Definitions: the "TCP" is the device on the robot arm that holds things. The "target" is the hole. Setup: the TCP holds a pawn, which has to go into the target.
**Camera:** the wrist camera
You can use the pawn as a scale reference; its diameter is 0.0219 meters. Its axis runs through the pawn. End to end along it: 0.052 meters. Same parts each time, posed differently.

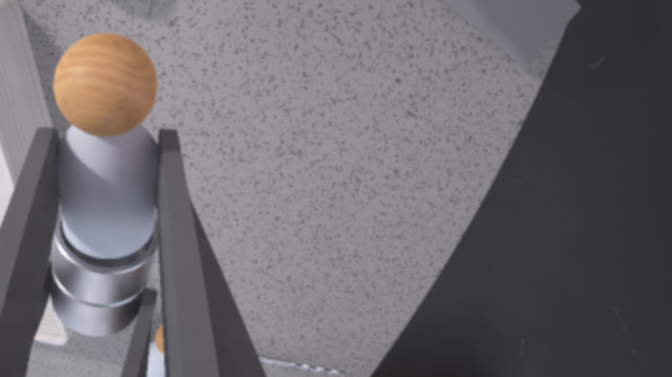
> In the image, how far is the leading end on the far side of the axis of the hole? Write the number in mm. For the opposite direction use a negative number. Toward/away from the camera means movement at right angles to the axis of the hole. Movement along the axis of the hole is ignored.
0.0

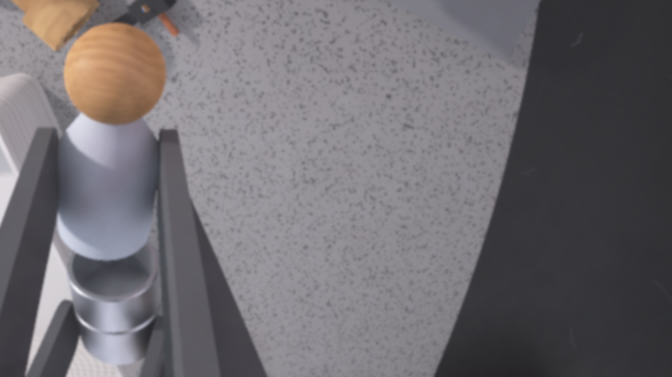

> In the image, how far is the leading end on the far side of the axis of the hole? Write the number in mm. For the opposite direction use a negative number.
-8.8

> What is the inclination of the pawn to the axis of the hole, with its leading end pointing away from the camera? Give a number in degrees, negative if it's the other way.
1

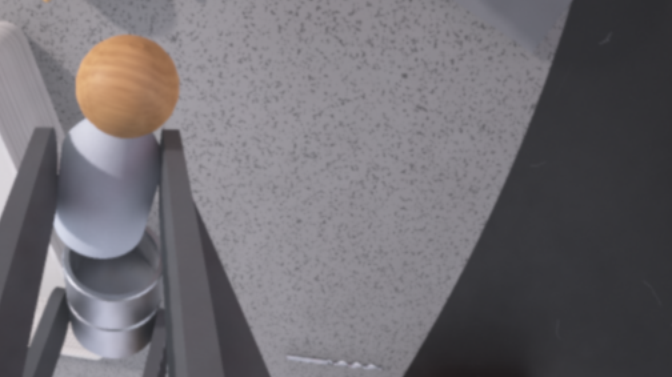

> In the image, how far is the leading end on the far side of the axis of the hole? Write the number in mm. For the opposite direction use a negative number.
3.4

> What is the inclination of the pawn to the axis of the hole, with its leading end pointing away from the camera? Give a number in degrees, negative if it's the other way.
1

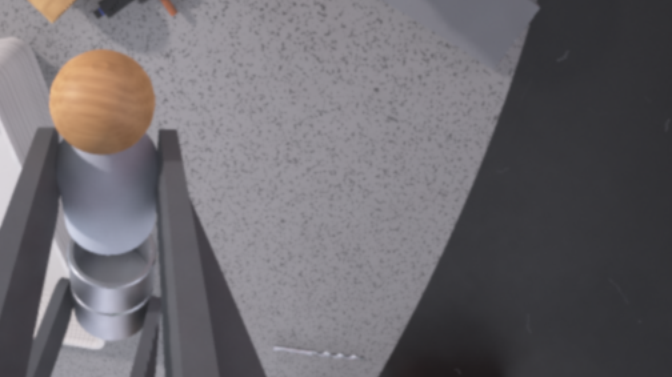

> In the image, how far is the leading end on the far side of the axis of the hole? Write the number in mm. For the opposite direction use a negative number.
-9.3

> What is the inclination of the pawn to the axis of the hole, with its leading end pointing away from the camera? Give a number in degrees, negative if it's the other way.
8

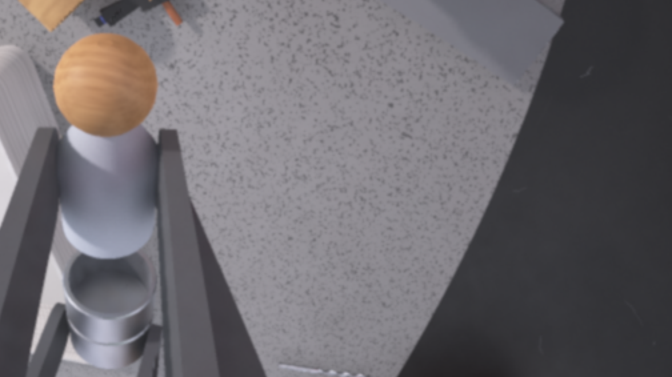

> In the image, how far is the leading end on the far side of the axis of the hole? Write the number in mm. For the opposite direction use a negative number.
0.0

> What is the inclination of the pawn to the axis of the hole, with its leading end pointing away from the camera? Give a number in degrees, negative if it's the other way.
0

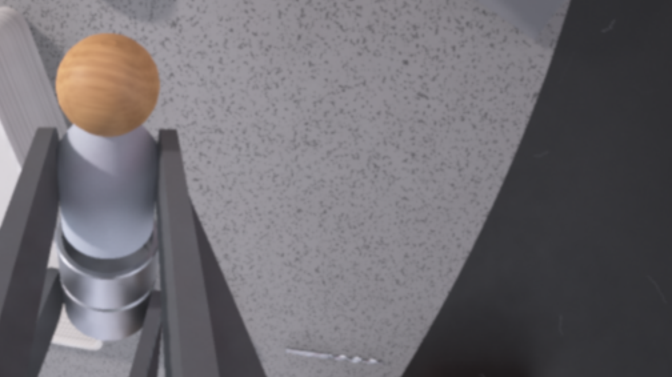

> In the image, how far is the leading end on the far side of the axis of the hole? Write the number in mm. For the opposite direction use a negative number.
-0.1

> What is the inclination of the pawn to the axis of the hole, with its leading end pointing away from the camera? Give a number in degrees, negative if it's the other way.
0

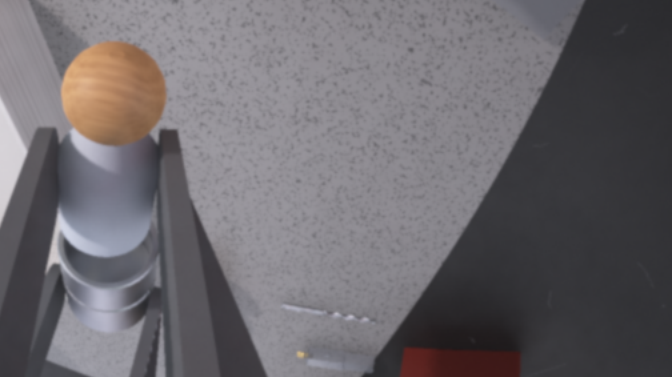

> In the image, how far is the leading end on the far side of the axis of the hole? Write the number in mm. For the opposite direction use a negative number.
1.8

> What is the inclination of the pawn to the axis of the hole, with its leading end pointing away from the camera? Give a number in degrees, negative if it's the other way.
-4

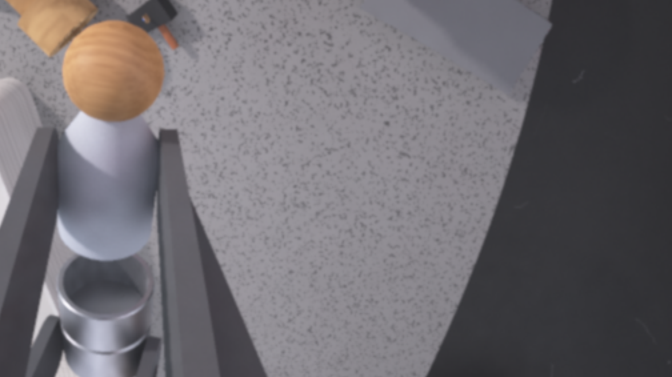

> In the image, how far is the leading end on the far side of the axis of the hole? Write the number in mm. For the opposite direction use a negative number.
-1.8

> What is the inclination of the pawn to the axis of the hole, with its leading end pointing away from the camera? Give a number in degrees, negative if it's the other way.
0
